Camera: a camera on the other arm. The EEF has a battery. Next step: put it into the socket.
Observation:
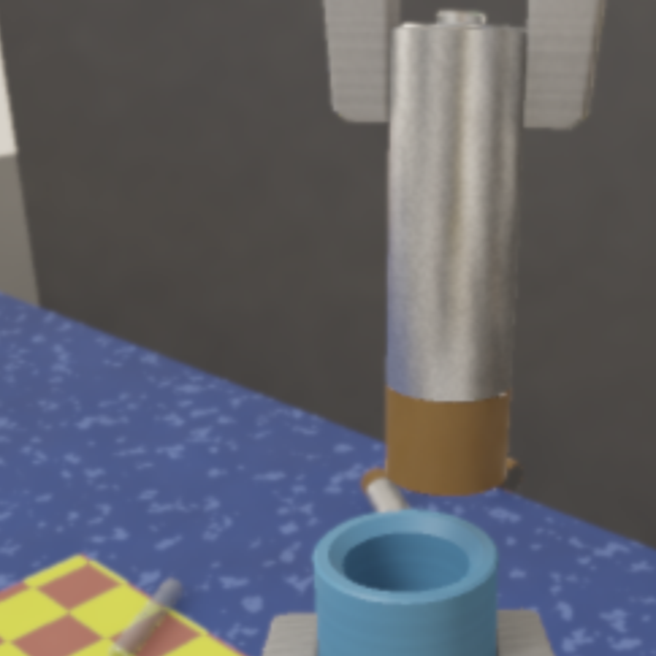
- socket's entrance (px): (405, 551)
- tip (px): (445, 475)
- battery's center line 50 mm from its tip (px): (460, 26)
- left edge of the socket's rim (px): (341, 551)
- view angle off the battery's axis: 68°
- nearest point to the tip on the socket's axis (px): (404, 477)
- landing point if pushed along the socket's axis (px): (445, 548)
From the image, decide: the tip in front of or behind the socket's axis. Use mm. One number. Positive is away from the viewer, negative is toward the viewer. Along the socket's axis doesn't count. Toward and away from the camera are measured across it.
0.5
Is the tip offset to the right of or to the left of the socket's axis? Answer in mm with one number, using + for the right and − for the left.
4.9
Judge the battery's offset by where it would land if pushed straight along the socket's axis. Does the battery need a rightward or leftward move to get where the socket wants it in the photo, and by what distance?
Leftward, 4.9 mm
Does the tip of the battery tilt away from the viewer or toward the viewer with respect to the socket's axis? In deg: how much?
toward, 4°
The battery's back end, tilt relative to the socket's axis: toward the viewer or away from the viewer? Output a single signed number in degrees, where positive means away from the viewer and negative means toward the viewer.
4
